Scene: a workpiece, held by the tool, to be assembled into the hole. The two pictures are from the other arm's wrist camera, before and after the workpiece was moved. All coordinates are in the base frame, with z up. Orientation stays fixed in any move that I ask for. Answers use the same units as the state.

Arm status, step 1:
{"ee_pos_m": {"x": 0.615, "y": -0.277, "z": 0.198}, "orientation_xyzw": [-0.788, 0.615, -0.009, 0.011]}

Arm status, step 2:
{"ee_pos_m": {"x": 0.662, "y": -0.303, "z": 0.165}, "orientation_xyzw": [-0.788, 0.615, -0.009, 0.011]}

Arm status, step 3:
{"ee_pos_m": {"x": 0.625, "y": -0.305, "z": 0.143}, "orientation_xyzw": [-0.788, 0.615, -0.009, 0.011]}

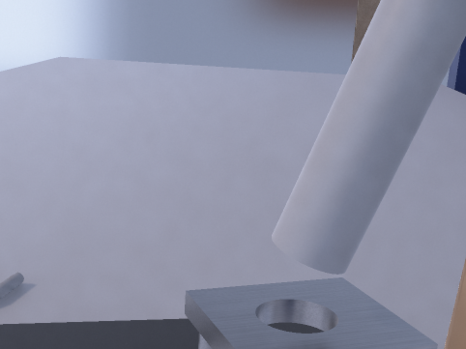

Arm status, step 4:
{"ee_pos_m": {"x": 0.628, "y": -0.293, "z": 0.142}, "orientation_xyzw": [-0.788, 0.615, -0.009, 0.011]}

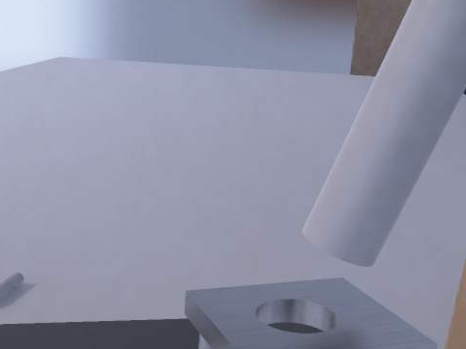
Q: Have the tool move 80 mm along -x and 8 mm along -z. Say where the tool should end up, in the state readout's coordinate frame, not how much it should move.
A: {"x": 0.548, "y": -0.293, "z": 0.134}
